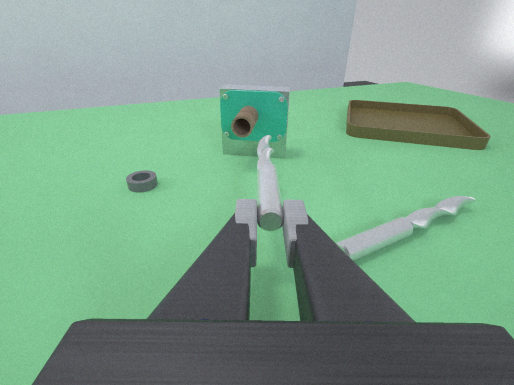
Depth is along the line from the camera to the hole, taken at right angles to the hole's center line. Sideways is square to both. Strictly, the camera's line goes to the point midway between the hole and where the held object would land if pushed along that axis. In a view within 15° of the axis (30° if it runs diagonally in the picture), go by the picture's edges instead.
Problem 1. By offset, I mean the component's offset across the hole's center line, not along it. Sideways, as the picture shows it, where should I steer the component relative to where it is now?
Further left
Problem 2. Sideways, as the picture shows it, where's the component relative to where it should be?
Too far right
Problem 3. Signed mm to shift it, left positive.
20.7 mm
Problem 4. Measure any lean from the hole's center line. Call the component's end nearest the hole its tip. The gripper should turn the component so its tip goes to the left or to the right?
So the tip goes to the right.
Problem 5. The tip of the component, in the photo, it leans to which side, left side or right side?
left
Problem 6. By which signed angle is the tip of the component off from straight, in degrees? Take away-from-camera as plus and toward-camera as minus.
+5.6°
